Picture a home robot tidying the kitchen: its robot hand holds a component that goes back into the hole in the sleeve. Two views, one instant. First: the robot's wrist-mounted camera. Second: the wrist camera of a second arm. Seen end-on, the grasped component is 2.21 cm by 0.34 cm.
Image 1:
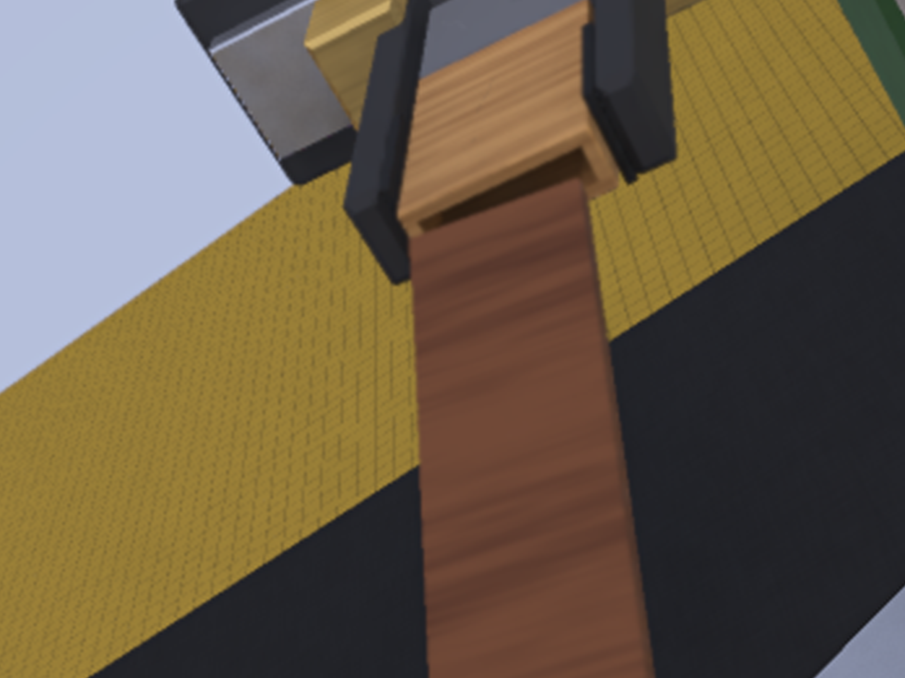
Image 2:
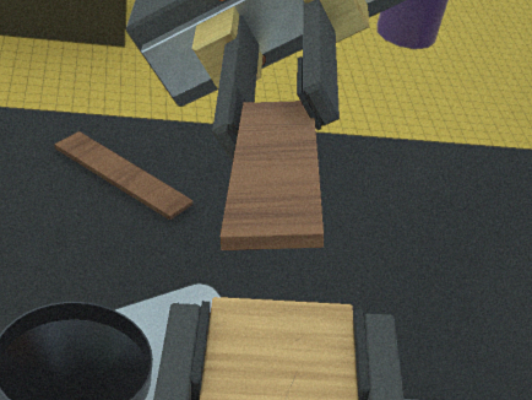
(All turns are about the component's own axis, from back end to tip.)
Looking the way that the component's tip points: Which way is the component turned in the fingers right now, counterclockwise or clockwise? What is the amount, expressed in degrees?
counterclockwise, 24°
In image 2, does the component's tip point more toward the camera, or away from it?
toward
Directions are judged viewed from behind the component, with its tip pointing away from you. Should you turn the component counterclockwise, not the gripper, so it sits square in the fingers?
no
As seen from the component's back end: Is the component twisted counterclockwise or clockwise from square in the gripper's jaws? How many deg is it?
counterclockwise, 24°
